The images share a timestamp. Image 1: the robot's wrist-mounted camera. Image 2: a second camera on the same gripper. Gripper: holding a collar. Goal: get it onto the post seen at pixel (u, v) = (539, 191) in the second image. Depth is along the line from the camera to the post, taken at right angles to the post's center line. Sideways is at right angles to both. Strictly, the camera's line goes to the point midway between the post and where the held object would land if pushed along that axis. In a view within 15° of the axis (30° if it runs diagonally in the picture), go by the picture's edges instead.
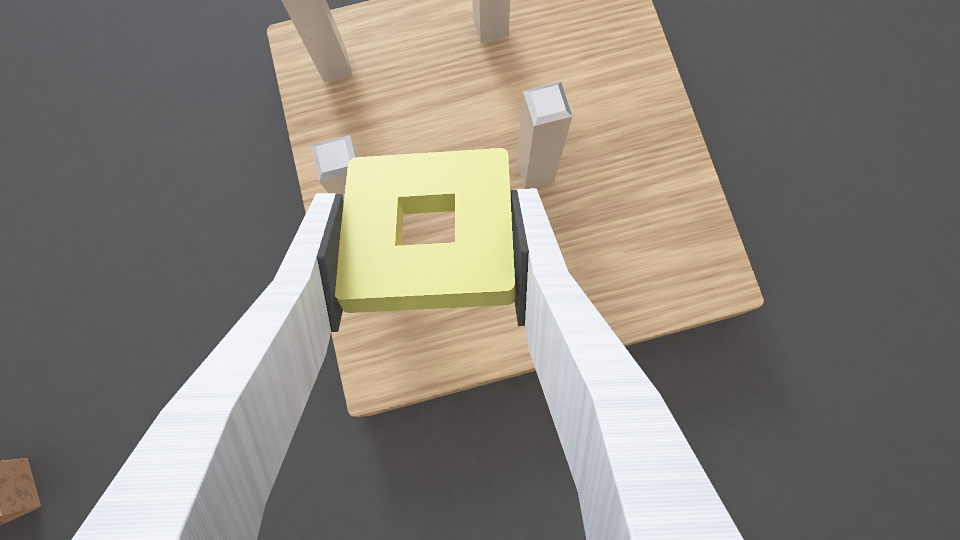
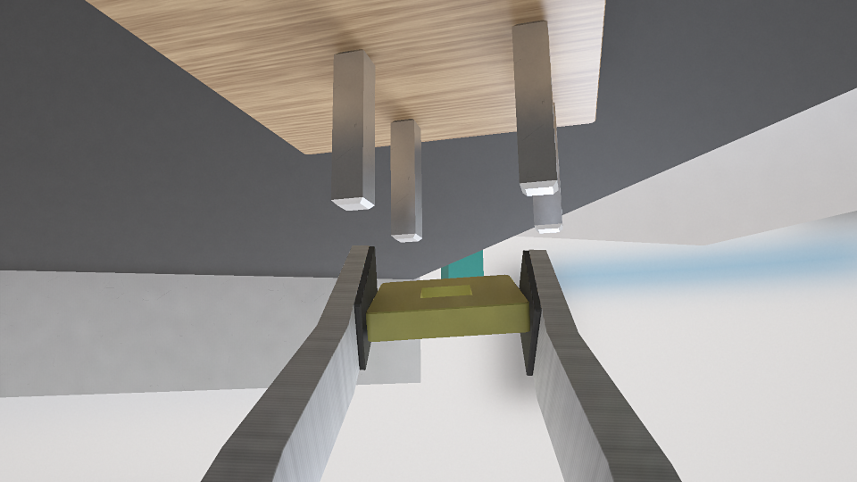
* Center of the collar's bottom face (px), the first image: [430, 235]
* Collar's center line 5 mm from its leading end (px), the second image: [447, 311]
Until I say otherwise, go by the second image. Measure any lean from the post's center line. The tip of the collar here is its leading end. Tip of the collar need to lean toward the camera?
No
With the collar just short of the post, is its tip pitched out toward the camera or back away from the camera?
Out toward the camera
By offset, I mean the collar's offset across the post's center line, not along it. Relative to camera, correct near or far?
Far
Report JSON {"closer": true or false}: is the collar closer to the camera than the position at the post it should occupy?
{"closer": true}
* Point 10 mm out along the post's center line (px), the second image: [541, 223]
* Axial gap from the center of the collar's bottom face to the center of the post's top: 33.8 mm
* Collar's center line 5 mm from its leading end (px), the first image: [426, 222]
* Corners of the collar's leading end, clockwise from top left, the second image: [381, 282], [509, 274], [530, 302], [364, 313]
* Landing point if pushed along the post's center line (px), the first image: [442, 270]
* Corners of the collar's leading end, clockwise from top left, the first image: [355, 175], [508, 166], [516, 305], [341, 314]
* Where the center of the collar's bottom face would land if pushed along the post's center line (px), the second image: [443, 157]
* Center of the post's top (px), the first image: [333, 155]
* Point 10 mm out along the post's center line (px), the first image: [323, 140]
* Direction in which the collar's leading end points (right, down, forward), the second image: [-0.07, -0.99, -0.11]
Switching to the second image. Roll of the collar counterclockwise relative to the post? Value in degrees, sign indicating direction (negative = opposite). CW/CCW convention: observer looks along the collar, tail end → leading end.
-13
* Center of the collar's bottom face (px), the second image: [446, 291]
